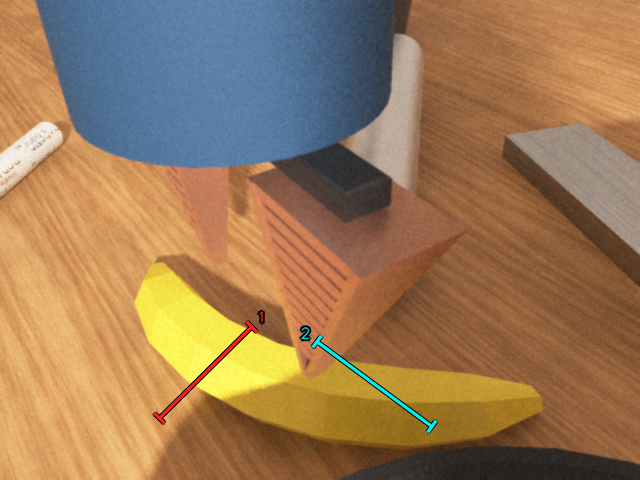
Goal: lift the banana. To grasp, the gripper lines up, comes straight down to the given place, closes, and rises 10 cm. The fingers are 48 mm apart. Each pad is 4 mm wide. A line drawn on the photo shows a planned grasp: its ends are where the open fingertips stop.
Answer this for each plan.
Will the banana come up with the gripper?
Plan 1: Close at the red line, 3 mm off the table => Yes
